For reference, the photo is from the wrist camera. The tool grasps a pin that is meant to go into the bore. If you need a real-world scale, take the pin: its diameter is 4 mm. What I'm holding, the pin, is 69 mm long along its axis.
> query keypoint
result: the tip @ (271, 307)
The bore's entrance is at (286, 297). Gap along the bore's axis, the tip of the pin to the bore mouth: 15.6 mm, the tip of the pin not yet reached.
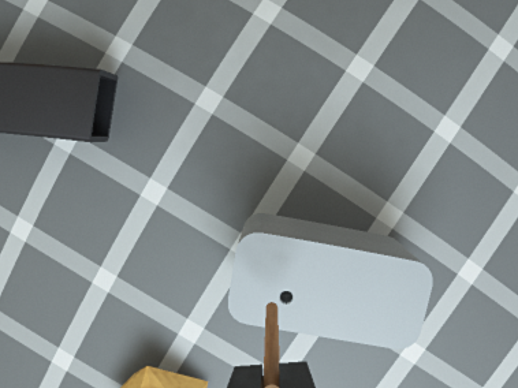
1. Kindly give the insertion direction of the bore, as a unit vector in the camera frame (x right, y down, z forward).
[0.00, -0.31, 0.95]
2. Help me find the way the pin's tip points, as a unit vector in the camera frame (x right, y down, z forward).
[0.00, -0.31, 0.95]
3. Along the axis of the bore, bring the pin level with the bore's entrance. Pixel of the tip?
(271, 295)
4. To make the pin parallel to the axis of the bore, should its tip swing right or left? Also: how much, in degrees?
0.0 deg
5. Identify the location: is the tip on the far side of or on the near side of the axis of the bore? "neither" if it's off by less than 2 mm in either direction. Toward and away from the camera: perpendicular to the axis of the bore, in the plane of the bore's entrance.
neither
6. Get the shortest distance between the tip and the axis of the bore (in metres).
0.0052 m
